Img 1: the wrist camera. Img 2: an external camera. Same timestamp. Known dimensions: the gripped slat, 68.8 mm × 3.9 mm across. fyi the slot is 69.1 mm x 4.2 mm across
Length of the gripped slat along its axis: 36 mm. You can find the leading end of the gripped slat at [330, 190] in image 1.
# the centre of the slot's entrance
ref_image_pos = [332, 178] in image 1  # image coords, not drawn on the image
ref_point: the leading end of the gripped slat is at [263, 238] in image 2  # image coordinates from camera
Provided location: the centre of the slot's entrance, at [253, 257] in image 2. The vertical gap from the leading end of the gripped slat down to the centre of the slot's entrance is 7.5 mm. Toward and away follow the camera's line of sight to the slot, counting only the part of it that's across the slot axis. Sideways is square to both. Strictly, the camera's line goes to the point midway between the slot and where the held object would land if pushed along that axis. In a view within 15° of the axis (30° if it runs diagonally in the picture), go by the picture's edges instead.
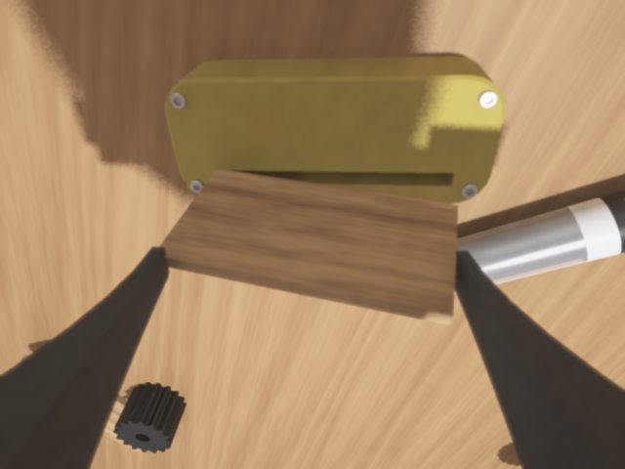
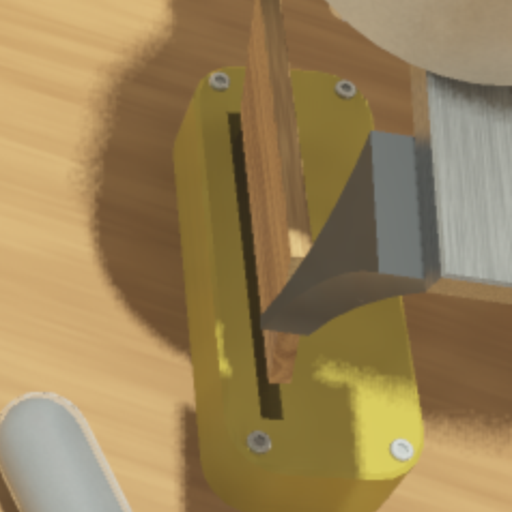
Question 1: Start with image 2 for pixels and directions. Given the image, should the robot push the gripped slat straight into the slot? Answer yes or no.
No. Tilt the gripped slat's tail end 11° to the right and 5° nearer to the camera, pivoting on its leading end. Twist it 3° anticlockwise, as seen from its tail end. Then slide it straight in.
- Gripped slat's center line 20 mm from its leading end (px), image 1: [311, 239]
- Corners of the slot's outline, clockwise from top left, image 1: [217, 170], [454, 173], [451, 186], [219, 182]
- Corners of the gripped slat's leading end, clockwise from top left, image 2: [240, 110], [259, 110], [290, 384], [268, 384]
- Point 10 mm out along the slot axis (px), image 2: [267, 232]
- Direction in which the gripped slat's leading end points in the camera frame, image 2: [0.06, 0.70, 0.71]
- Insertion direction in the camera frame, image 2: [-0.07, 0.56, 0.82]
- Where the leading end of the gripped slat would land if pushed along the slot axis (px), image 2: [253, 257]
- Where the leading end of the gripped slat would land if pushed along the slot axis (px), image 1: [332, 178]
